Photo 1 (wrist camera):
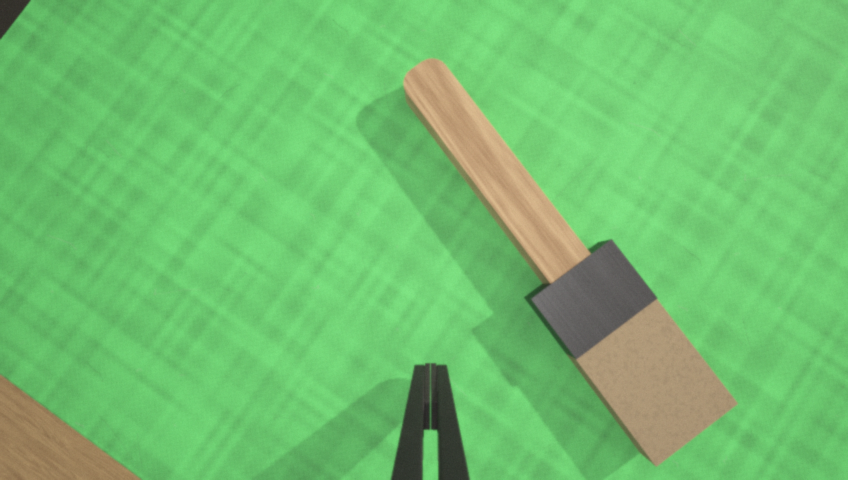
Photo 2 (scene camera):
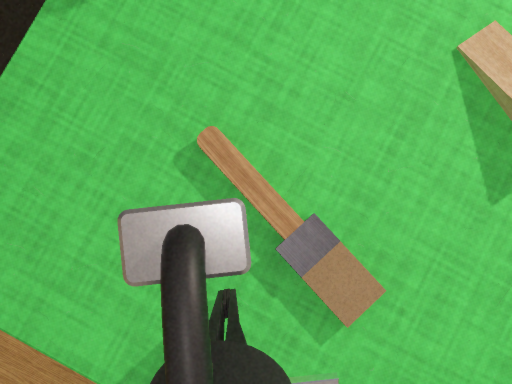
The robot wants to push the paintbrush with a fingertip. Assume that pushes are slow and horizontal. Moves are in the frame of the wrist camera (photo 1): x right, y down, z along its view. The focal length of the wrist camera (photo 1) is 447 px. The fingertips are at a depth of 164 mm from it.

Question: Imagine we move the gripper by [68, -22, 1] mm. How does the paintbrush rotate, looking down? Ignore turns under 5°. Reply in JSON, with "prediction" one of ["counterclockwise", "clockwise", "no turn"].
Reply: {"prediction": "counterclockwise"}
